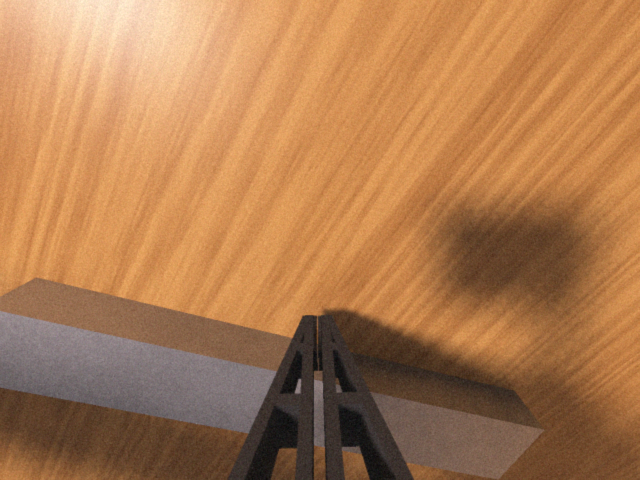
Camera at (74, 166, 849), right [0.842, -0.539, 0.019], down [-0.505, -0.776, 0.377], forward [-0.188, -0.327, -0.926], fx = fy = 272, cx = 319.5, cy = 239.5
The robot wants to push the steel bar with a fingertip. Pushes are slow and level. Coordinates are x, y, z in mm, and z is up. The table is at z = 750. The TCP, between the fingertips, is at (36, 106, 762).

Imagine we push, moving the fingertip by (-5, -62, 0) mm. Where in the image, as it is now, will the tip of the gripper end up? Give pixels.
(379, 417)

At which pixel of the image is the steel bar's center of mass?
(290, 388)

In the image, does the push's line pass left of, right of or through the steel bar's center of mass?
Right of it

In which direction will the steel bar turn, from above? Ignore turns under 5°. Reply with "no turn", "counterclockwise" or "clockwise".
clockwise

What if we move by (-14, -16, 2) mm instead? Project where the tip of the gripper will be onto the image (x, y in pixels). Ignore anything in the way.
(310, 367)

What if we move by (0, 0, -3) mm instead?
(317, 318)

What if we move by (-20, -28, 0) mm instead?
(313, 385)
